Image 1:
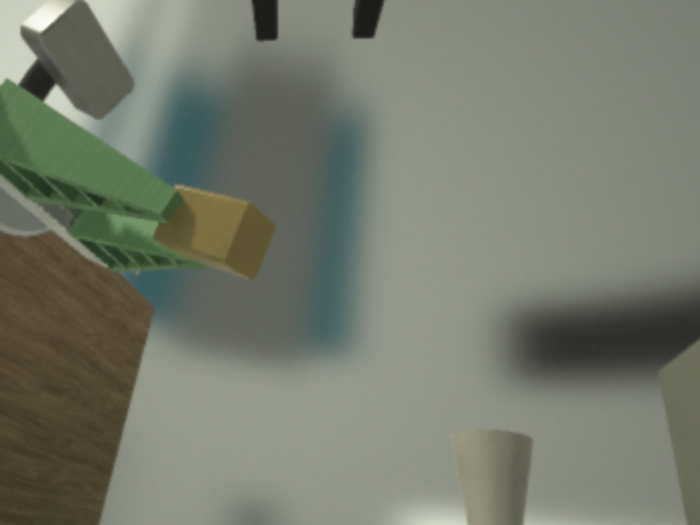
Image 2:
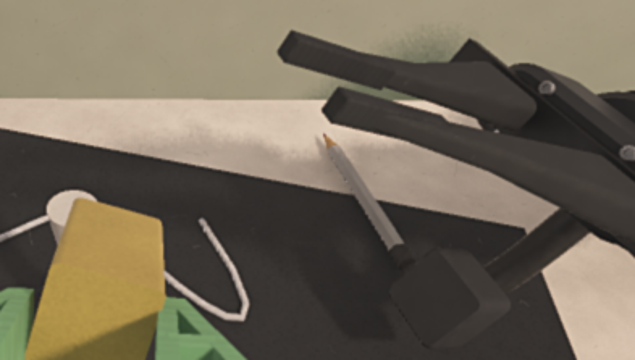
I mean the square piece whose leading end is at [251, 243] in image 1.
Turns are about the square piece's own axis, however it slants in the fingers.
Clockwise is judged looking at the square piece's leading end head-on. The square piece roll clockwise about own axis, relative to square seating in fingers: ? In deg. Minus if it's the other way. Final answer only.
-14
